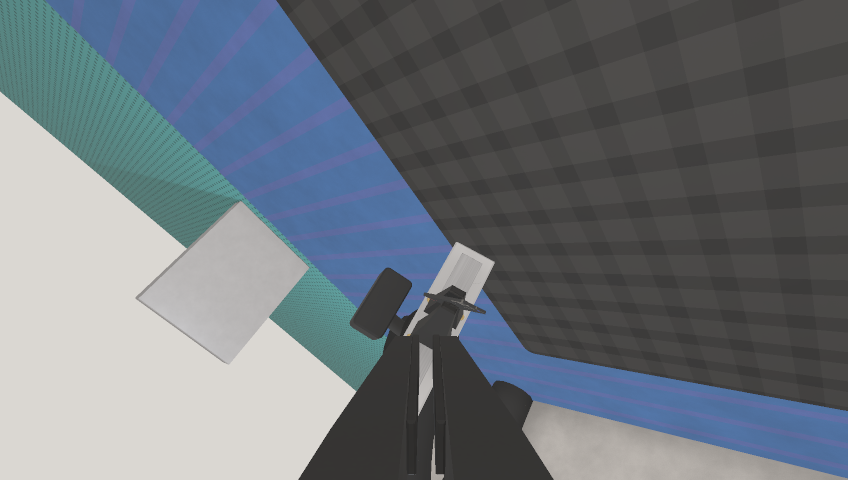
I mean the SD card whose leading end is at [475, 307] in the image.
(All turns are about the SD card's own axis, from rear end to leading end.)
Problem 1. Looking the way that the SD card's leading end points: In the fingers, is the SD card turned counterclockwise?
no
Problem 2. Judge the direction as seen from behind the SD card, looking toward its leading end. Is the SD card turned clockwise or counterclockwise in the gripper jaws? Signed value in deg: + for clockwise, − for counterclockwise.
16
